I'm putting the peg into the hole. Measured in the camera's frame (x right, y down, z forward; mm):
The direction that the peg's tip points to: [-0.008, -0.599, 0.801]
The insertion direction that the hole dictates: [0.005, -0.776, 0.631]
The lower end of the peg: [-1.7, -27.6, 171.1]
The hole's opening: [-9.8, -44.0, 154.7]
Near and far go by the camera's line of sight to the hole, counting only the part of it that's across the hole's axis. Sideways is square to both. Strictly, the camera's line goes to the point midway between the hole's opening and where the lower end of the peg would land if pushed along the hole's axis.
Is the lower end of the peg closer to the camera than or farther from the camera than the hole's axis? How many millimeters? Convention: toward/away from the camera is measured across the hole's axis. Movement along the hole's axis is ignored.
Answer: farther, 23 mm
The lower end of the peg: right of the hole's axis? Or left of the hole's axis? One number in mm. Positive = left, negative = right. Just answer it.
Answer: -9
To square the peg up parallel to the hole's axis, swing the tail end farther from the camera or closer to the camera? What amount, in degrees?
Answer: farther, 14°
